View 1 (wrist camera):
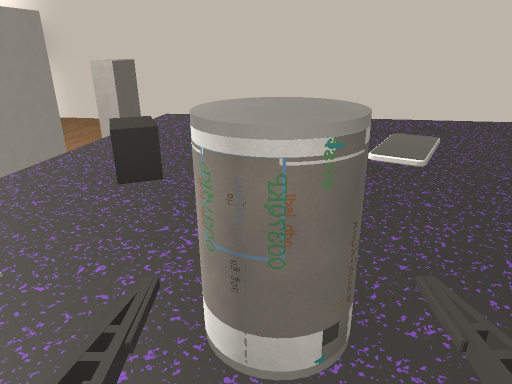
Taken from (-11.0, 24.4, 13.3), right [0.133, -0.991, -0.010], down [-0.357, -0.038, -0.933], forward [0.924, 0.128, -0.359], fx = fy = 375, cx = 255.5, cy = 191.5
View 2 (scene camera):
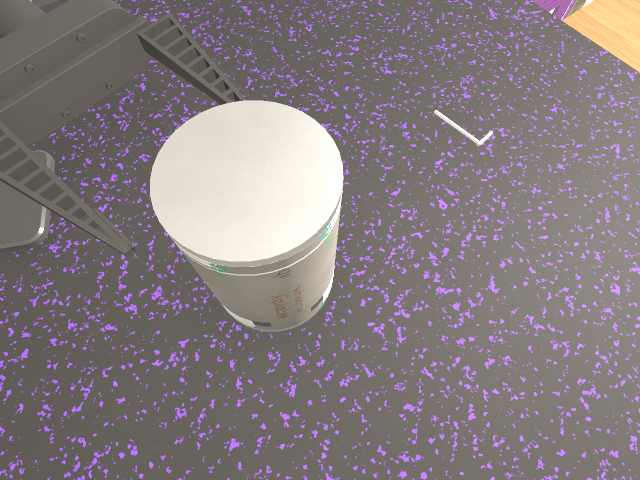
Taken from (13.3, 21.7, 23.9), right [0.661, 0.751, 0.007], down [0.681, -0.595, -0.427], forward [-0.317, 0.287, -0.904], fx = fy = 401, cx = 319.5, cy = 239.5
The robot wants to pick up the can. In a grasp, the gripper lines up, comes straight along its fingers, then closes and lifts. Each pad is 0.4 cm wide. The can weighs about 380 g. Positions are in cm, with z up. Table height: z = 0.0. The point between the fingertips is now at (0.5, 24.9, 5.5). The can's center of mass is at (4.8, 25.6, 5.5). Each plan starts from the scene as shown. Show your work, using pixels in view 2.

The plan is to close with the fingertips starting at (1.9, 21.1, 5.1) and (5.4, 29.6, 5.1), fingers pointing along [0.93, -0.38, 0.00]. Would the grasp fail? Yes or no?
Open fingertips: (160, 252) and (330, 201)
Their height above the table: 5.1 cm
Way in: clear.
The fingers overlap it by 2.7 cm from their tips.
Width at the pads: 7.0 cm
Once gripped, the pads press on it about 15° from head-on.
Weight: about 380 g
Center of mass: (264, 235)
The pads can hold that.
Answer: No

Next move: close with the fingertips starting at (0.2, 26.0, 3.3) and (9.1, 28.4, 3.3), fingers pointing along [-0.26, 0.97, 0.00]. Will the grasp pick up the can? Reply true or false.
Open fingertips: (228, 195) and (359, 276)
Their height above the table: 3.3 cm
Way in: clear.
The fingers overlap it by 5.3 cm from their tips.
Width at the pads: 7.3 cm
Once gripped, the pads press on it head-on.
Weight: about 380 g
Center of mass: (264, 235)
The pads can hold that.
Answer: true
